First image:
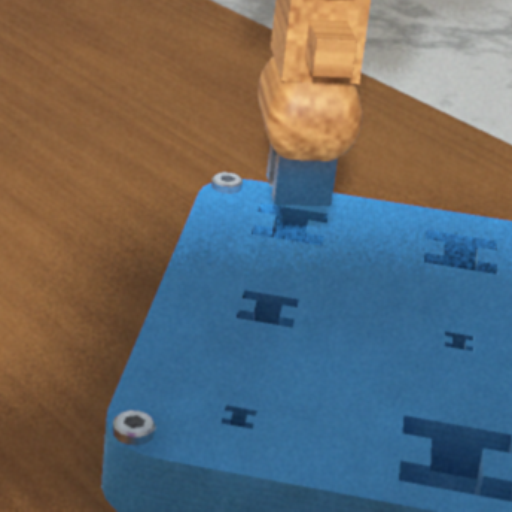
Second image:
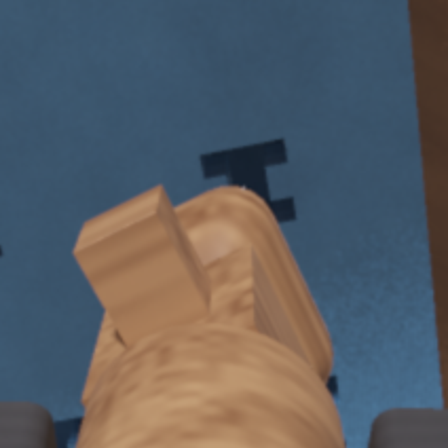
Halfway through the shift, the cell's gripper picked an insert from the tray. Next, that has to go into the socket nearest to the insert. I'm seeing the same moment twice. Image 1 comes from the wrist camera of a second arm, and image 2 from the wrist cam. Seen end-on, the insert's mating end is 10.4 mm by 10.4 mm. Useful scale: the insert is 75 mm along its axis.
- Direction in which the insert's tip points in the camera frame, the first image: [-0.08, 0.91, 0.40]
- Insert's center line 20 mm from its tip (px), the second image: (217, 327)
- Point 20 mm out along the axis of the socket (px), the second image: (251, 245)
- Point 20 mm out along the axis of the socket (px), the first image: (279, 214)
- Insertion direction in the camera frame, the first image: [-0.08, 0.93, 0.36]
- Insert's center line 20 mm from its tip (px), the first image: (310, 92)
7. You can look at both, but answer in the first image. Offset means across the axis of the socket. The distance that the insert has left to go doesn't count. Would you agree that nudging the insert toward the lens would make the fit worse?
Yes
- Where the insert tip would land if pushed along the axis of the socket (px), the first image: (282, 317)
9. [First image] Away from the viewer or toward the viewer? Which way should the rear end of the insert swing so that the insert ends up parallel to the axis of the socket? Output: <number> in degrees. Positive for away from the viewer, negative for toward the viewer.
2
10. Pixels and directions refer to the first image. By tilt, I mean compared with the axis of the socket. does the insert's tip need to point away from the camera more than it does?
no
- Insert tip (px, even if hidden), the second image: (220, 251)
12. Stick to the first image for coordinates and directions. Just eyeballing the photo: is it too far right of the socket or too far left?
It's too far right.
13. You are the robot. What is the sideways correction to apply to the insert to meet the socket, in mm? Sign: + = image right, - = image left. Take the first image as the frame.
-3 mm
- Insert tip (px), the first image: (298, 192)
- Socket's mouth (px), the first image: (268, 308)
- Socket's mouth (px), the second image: (248, 188)
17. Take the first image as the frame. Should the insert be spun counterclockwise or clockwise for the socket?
Clockwise
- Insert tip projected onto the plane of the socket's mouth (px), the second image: (220, 174)
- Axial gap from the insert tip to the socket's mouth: 26 mm
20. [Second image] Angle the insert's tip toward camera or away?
toward
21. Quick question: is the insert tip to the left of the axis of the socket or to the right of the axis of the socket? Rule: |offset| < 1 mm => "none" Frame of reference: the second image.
Left
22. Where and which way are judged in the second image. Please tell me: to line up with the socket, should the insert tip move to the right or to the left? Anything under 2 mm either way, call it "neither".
Right
